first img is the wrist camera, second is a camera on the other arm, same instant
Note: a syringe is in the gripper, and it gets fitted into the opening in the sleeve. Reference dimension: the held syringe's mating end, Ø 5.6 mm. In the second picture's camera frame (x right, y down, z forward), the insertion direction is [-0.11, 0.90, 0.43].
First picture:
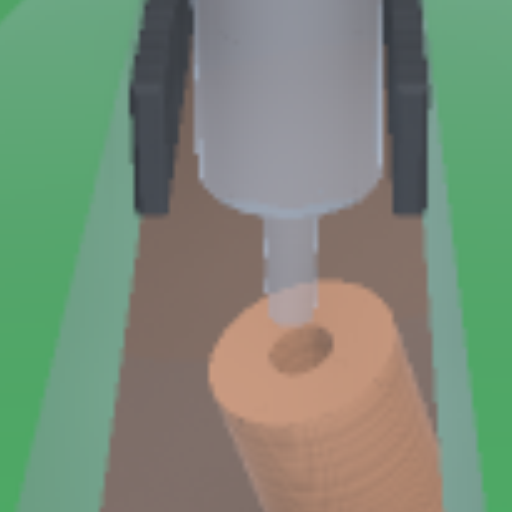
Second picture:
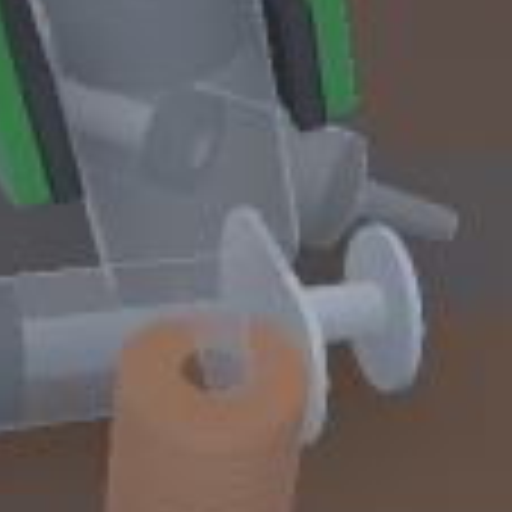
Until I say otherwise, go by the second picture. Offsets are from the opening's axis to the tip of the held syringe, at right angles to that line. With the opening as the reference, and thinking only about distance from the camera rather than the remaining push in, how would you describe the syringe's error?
Closer to the camera than the target

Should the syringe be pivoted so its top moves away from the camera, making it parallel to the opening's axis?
Yes

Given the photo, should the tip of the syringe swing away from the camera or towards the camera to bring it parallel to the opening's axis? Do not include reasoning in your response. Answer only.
Towards

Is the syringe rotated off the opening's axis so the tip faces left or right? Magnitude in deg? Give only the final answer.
Right, 13 degrees

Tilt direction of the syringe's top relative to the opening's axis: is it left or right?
Left

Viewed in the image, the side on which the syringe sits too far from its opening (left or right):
Right
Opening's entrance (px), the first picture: (301, 349)
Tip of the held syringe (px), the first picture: (291, 312)
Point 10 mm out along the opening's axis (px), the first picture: (271, 272)
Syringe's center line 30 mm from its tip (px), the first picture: (288, 42)
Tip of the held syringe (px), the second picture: (230, 379)
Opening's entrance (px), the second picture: (213, 370)
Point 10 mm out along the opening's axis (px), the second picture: (223, 283)
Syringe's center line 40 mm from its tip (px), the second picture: (153, 27)
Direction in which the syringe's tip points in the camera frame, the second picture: [0.14, 0.81, 0.57]
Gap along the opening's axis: 1.7 mm
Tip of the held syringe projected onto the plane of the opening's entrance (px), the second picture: (228, 393)
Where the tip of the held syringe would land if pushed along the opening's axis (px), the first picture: (296, 324)

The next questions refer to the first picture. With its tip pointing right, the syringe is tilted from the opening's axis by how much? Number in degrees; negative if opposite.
-17

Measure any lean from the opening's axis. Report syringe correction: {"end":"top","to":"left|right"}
{"end":"top","to":"left"}
